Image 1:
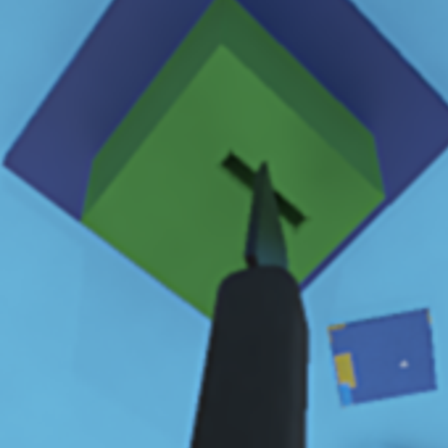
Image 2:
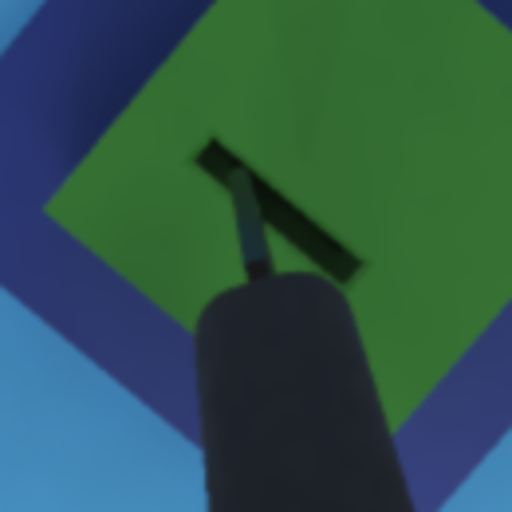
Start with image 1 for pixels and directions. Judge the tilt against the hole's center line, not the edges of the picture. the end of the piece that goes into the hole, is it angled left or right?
right
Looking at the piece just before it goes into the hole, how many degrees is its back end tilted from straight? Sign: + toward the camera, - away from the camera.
+6°
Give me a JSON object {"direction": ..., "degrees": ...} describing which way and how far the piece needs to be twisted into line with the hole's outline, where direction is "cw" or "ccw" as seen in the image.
{"direction": "ccw", "degrees": 35}
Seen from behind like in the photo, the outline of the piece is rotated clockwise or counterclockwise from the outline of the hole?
clockwise
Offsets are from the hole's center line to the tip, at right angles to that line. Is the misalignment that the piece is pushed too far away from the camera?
No
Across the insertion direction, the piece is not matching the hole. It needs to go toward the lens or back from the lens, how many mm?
Back from the lens, 2.0 mm.
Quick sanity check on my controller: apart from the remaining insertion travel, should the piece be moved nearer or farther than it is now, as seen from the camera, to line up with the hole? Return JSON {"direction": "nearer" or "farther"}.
{"direction": "farther"}
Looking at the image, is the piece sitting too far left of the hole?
No
